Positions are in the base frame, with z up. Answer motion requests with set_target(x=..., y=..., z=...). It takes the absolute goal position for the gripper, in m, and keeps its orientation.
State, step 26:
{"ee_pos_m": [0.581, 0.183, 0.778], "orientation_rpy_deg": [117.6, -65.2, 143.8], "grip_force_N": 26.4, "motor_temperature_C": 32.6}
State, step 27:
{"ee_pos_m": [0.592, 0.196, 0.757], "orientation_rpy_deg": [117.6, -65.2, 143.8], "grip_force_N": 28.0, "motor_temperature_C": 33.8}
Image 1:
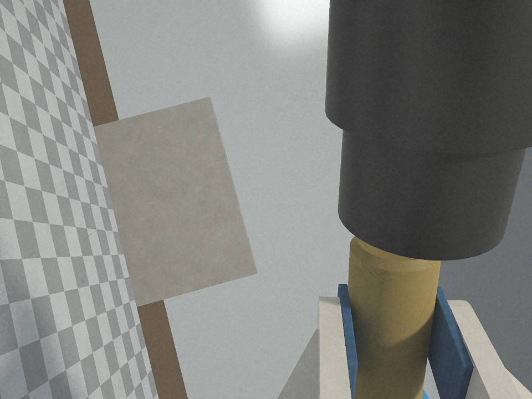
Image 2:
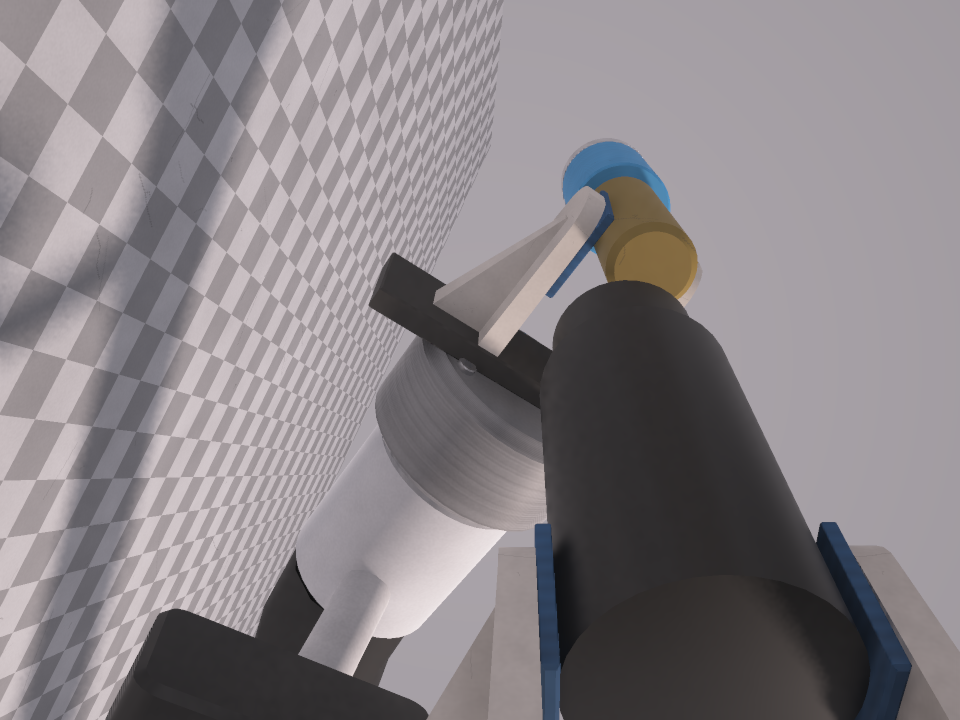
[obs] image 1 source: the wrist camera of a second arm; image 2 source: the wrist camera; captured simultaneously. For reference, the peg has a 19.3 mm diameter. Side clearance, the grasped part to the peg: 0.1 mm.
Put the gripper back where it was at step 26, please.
set_target(x=0.581, y=0.183, z=0.778)
